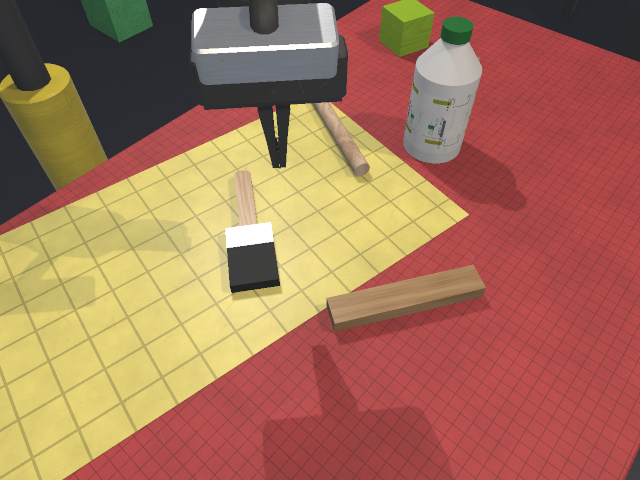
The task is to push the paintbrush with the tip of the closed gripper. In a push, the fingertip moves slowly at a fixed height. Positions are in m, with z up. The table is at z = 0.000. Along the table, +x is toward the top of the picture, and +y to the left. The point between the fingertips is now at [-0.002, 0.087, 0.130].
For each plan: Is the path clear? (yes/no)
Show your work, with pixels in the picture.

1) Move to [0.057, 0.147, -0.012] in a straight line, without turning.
Path of the gripper's tip: [279, 161] to [235, 221]
Height above the table: 0.130 m to -0.012 m
After 0.137 m, a finger hits the paintbrush at [241, 219].
Answer: no
